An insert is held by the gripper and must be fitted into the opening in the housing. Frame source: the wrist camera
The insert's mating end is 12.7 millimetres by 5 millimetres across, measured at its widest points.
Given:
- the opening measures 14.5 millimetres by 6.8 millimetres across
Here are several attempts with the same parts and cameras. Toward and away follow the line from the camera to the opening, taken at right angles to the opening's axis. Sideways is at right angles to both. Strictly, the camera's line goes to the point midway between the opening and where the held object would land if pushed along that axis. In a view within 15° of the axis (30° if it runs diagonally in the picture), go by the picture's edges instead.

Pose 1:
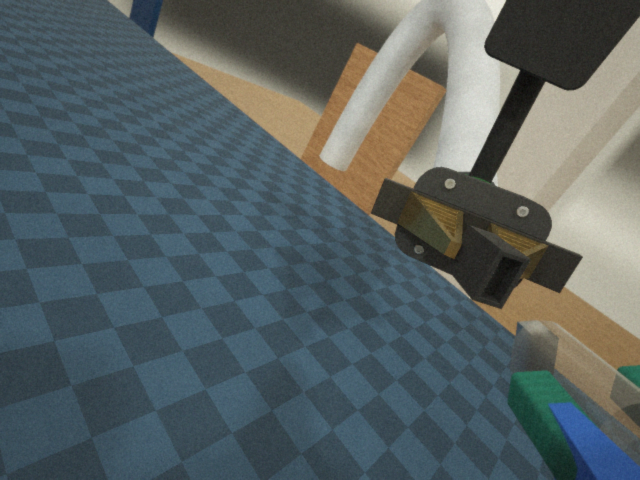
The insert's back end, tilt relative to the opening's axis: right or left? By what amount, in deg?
3 deg right
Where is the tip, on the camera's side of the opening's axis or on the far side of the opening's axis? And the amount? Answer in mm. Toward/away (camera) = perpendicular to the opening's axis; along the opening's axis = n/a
3.0 mm to the far side
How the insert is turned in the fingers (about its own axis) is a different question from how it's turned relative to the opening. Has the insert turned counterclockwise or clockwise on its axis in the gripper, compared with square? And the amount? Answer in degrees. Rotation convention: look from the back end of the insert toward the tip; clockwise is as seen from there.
0 deg
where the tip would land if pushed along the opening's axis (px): [488, 301]

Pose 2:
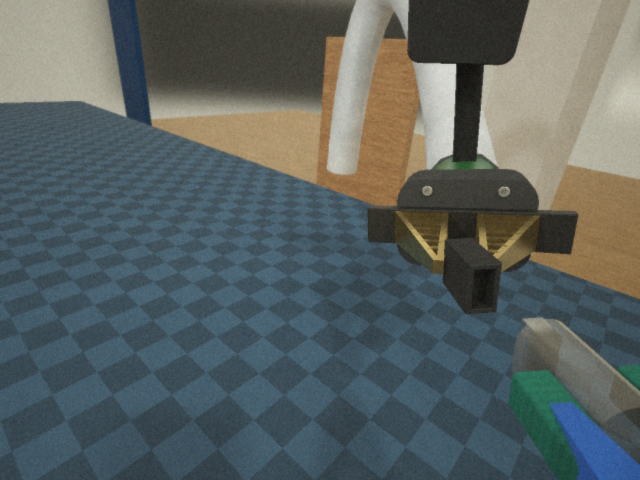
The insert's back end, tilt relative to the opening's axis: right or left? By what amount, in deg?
0 deg
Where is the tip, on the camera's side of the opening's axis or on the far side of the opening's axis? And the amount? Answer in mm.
0.0 mm
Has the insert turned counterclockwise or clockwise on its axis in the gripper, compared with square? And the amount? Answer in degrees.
0 deg
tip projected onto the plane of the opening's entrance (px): [483, 289]

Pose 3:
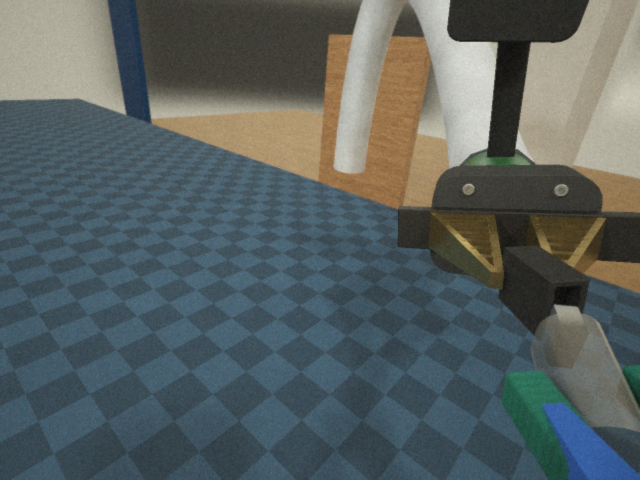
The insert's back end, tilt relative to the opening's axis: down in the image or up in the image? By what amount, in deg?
22 deg down
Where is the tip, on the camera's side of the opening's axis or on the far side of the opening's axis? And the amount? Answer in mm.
3.2 mm to the camera's side
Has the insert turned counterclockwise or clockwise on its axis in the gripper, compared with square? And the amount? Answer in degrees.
2 deg counterclockwise
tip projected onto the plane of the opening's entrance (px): [547, 313]

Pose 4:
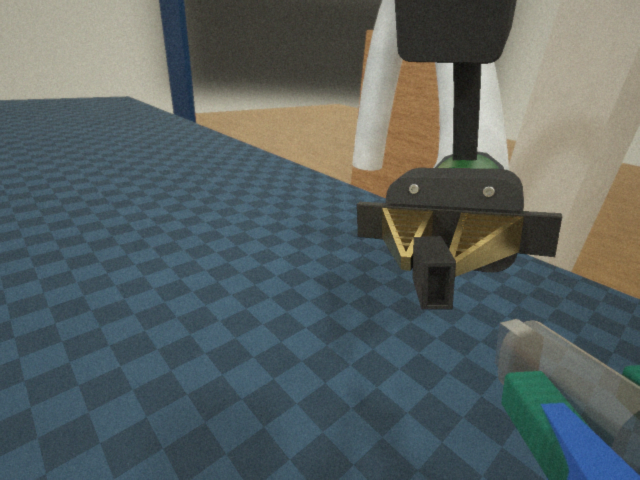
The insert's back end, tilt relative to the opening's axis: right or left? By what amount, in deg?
19 deg right
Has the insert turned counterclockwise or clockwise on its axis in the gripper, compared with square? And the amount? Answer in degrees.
0 deg
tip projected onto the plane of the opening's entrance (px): [472, 286]

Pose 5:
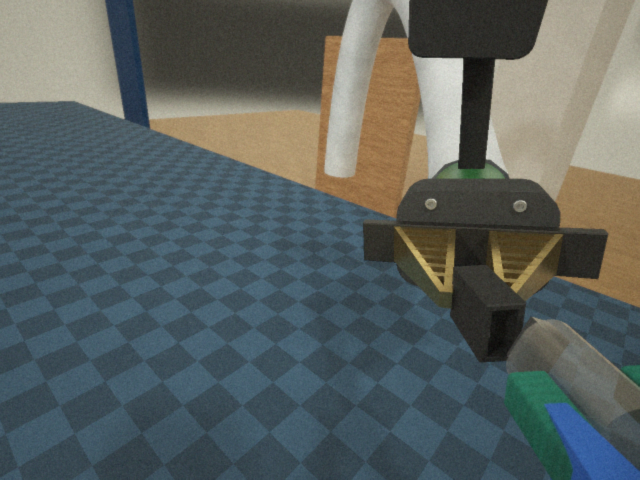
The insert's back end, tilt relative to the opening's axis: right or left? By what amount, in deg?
0 deg
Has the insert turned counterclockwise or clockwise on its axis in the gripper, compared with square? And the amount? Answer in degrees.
23 deg clockwise
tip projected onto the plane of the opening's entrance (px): [521, 332]

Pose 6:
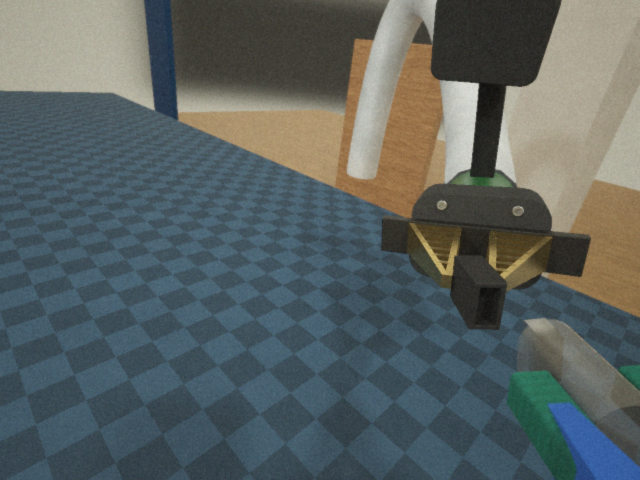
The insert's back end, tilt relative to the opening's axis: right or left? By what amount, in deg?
1 deg right
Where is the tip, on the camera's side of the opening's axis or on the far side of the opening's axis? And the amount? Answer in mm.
5.7 mm to the camera's side
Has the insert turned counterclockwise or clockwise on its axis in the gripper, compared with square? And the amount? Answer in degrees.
6 deg counterclockwise
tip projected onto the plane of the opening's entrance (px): [490, 288]

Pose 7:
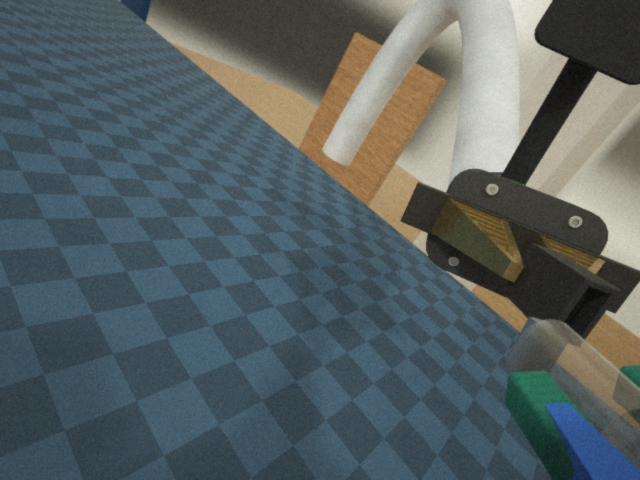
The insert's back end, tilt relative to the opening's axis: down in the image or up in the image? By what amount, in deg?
0 deg
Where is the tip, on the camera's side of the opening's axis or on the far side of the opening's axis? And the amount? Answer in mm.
6.4 mm to the camera's side
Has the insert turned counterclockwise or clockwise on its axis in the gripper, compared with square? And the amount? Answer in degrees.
20 deg clockwise
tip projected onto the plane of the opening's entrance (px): [524, 335]

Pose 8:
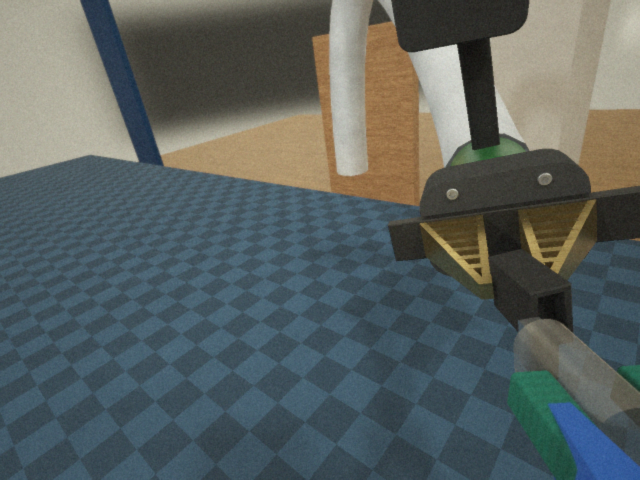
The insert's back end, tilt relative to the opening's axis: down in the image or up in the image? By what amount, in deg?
0 deg
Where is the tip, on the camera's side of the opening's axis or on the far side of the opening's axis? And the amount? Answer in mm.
2.2 mm to the camera's side
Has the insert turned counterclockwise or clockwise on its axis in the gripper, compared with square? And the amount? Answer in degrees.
8 deg counterclockwise
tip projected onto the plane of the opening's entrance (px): [523, 332]
